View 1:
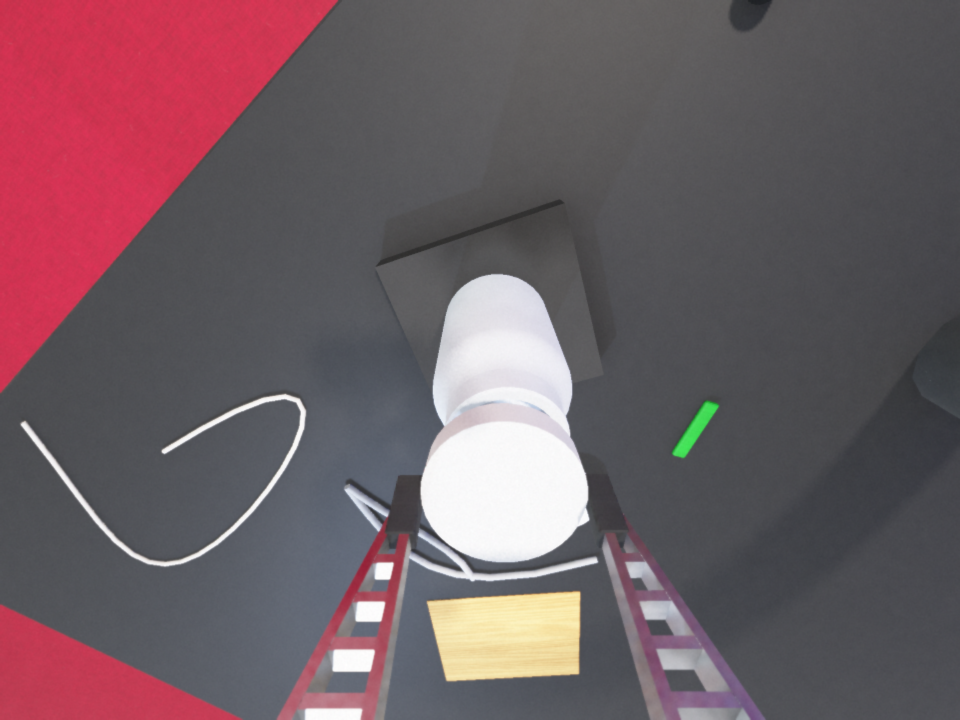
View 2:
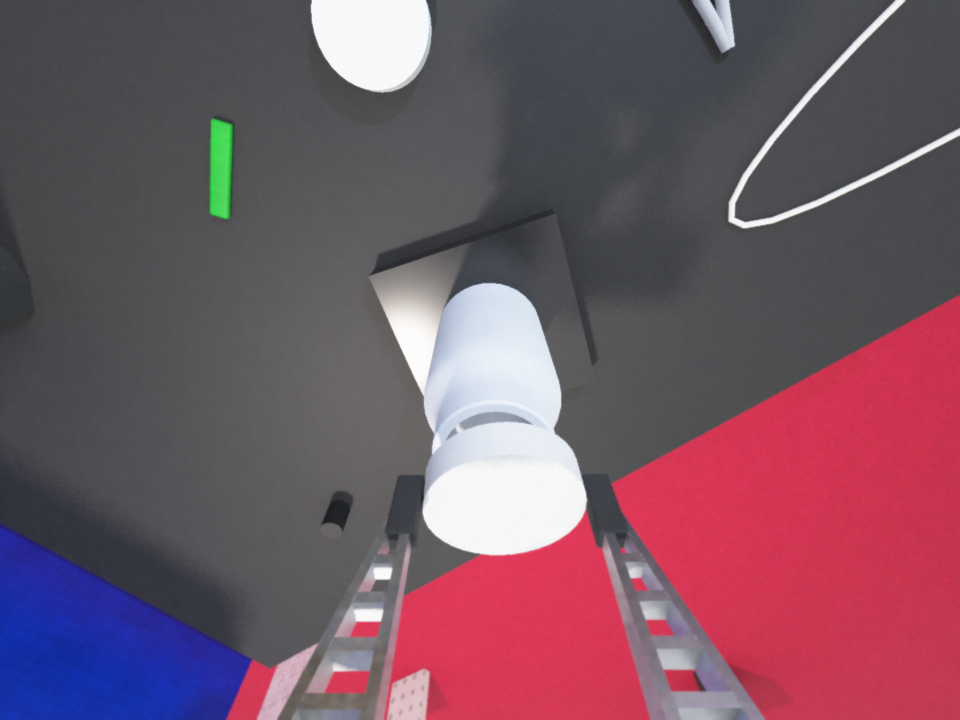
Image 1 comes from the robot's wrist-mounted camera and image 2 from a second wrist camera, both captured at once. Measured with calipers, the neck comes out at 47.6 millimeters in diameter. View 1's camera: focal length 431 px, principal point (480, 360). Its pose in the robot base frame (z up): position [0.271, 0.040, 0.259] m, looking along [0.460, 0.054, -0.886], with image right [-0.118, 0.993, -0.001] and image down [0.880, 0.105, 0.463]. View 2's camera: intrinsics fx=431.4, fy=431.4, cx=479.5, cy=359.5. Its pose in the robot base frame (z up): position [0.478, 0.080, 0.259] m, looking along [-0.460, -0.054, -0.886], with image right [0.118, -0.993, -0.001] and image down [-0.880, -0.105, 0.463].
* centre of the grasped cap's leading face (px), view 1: (503, 471)
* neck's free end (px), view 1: (506, 443)
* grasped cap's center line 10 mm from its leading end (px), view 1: (503, 489)
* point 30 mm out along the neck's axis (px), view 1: (511, 503)
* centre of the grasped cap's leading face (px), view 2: (501, 476)
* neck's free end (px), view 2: (494, 454)
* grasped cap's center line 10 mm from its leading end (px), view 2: (503, 500)
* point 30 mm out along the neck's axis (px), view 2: (497, 516)
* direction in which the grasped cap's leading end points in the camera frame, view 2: [-0.04, -0.59, 0.81]
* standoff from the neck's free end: 13.7 mm
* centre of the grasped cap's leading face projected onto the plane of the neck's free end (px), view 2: (499, 450)
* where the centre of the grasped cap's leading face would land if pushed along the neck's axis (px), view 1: (501, 446)
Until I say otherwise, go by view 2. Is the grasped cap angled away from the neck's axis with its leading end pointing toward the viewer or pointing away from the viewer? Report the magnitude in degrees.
9 degrees toward
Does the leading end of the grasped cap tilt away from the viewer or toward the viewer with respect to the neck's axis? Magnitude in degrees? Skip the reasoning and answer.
9 degrees toward
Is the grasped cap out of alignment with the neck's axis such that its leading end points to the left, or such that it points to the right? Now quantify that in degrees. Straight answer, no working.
2 degrees left
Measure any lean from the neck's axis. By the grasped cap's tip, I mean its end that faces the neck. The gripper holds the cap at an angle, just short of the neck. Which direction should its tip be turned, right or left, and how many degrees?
Right, 2 degrees
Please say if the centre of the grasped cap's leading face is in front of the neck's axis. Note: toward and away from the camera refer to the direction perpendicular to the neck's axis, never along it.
yes
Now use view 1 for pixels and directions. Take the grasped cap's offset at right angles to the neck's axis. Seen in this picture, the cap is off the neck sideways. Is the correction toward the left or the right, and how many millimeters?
Toward the right, 2.1 mm
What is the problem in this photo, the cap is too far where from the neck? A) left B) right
A
